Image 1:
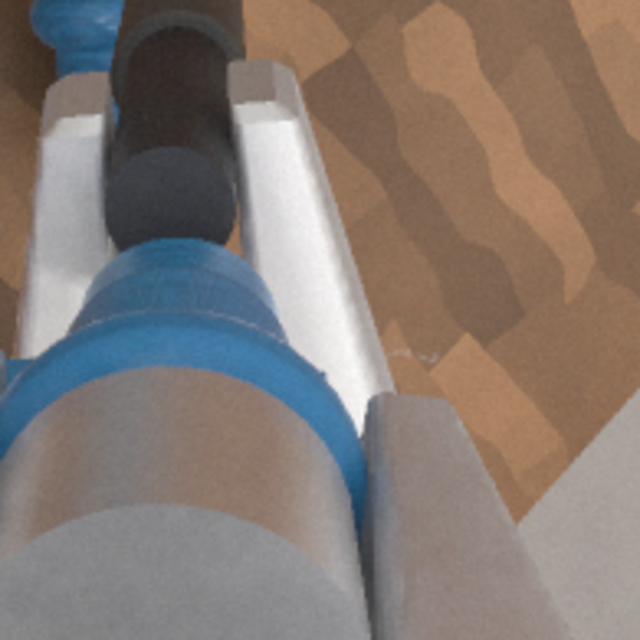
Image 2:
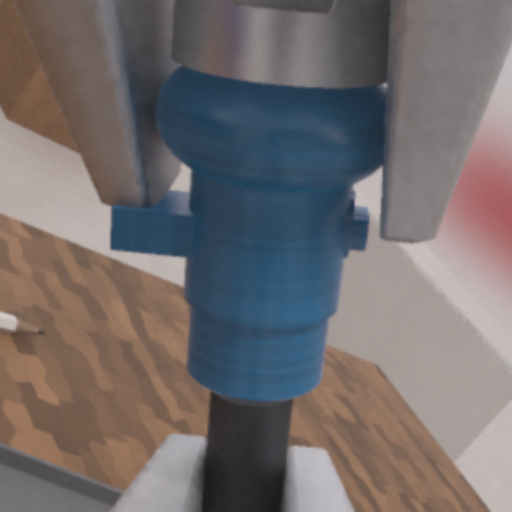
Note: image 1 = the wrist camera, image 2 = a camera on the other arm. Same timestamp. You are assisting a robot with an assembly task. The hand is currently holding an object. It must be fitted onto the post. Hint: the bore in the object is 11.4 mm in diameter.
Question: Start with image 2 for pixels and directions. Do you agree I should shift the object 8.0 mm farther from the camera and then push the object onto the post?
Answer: Yes. It's already straight, so go ahead.
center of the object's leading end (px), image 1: (178, 332)
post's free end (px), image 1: (169, 210)
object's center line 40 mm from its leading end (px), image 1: (167, 579)
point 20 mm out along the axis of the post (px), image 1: (164, 296)
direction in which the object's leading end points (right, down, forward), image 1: [0.03, -0.30, 0.96]
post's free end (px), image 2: (252, 386)
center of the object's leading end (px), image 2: (254, 370)
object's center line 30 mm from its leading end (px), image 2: (278, 111)
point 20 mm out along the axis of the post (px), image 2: (267, 235)
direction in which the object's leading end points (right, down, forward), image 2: [-0.09, 0.91, 0.41]
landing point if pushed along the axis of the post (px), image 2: (249, 416)
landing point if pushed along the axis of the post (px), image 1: (179, 305)
